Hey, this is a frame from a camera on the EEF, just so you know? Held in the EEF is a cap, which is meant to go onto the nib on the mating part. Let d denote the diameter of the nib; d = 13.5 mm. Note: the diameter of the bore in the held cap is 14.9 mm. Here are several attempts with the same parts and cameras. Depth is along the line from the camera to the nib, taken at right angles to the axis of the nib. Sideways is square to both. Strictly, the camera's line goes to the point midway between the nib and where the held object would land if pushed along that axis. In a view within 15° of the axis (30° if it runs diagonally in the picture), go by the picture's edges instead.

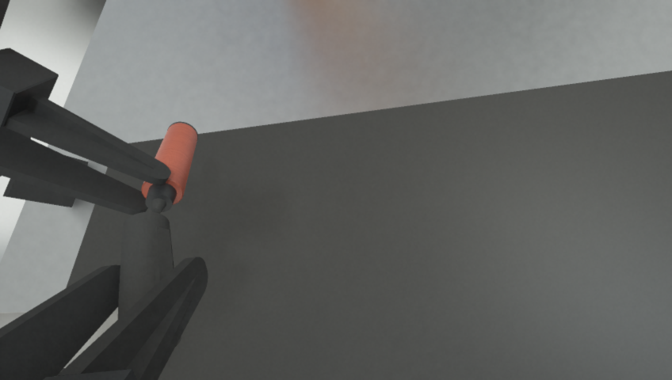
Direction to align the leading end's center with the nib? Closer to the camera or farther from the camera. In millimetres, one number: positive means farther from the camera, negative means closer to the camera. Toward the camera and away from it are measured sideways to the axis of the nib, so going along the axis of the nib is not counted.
2.0
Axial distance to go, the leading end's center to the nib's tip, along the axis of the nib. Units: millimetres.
13.2 mm

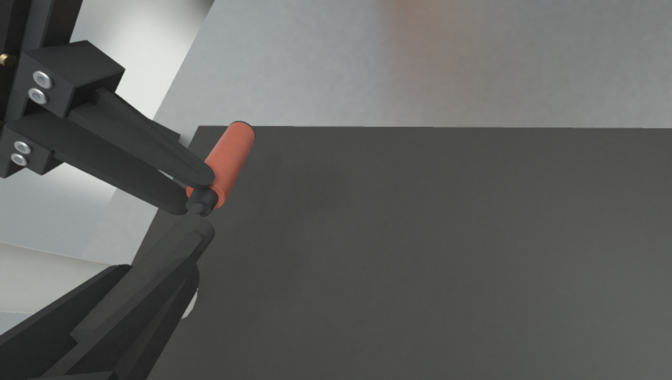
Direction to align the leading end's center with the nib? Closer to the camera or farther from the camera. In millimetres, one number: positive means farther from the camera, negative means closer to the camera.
-2.3
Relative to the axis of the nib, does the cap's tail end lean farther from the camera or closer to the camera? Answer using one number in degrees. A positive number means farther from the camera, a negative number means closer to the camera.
-1.8
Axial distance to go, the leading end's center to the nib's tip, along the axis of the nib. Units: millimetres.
3.4 mm

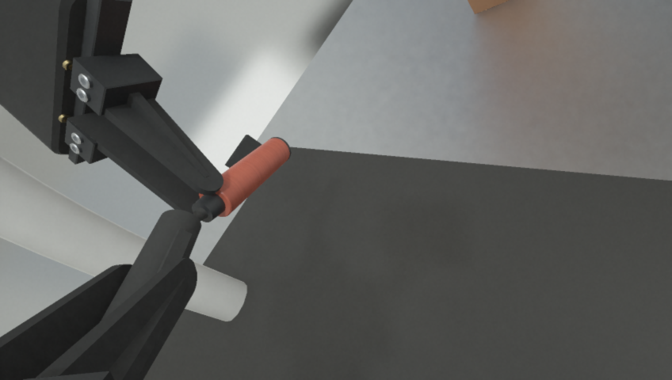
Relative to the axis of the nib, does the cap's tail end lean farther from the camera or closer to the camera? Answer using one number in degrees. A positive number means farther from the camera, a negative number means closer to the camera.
-10.5
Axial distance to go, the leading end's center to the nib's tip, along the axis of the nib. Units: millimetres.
4.8 mm
